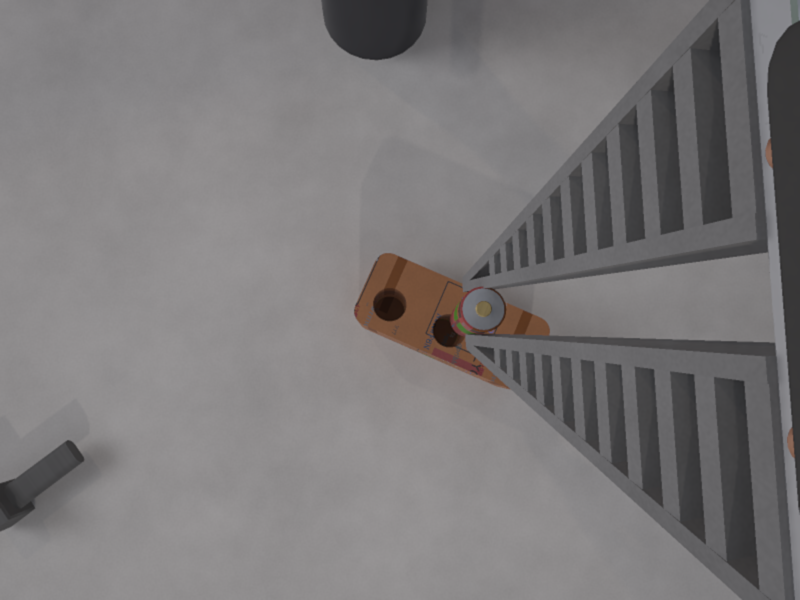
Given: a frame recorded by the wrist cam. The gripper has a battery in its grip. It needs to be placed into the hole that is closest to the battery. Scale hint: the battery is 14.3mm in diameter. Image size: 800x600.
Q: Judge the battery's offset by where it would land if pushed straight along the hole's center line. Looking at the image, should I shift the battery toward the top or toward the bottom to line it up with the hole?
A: Shift it toward the bottom of the image.

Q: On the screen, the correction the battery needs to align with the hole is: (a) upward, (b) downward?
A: (b) downward

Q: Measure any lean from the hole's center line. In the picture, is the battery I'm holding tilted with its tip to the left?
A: No

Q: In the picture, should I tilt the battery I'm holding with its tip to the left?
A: Yes

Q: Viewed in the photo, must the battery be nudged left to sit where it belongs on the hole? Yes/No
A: Yes

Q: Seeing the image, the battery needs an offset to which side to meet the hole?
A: The left
